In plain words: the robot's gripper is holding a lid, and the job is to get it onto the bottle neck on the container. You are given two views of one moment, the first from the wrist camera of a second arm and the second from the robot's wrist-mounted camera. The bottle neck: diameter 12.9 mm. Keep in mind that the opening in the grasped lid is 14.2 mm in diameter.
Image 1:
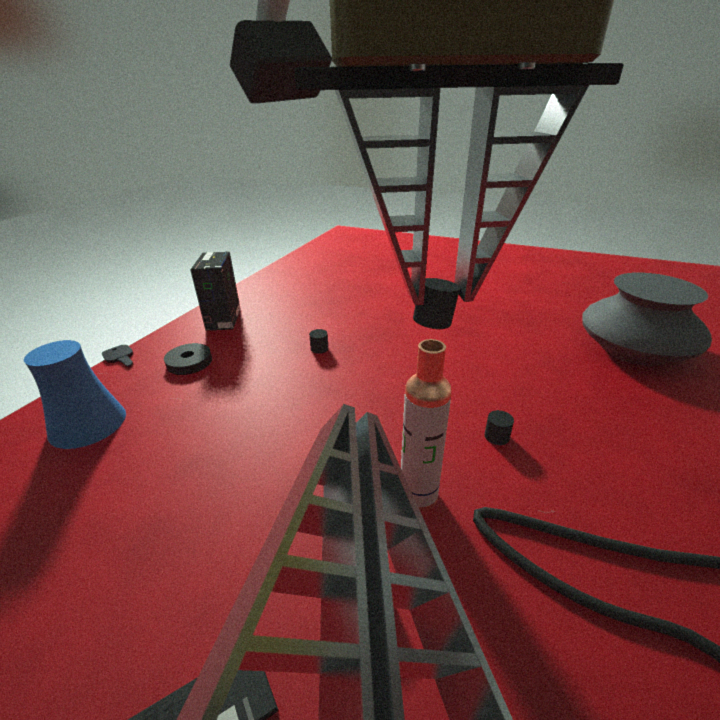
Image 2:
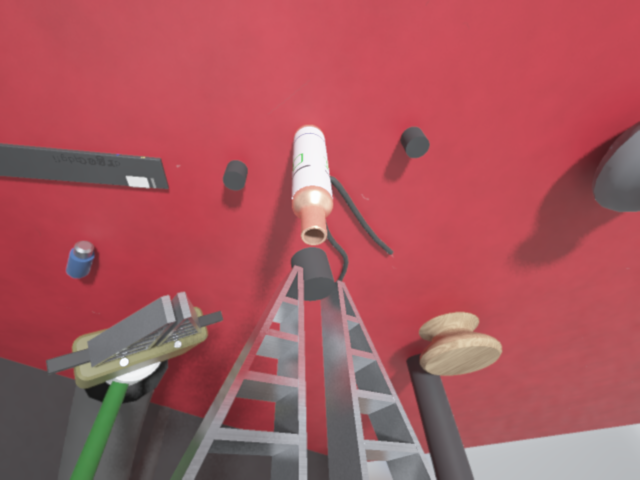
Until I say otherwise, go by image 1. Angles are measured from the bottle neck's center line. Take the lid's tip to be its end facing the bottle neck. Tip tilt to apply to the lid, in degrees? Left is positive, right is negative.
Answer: -7°

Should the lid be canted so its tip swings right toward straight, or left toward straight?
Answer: Right

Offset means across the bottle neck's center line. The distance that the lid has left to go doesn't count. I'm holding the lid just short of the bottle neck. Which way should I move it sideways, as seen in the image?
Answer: Right.

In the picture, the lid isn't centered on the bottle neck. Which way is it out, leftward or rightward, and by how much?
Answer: Leftward, 1.2 mm

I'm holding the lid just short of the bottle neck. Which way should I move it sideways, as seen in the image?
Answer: Right.

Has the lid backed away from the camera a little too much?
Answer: No

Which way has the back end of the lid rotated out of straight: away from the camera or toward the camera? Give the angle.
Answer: Away from the camera, 6°

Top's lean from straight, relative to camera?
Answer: 6° away from the camera.
